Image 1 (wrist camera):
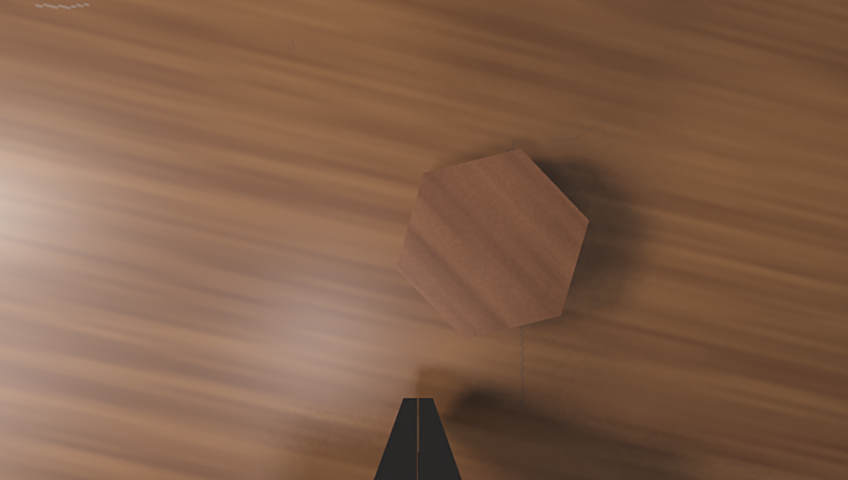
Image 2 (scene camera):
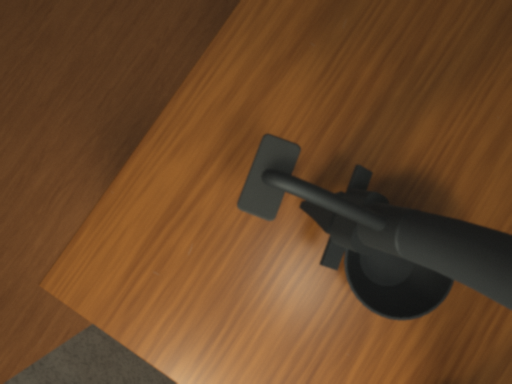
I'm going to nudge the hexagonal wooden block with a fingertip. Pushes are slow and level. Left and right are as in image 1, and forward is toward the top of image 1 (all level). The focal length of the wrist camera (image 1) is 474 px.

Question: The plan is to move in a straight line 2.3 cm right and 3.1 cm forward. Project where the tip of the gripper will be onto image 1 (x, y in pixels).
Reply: [500, 303]

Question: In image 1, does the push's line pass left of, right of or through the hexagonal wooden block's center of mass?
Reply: Right of it

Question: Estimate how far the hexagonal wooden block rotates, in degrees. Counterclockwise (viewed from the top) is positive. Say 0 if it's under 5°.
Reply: 15
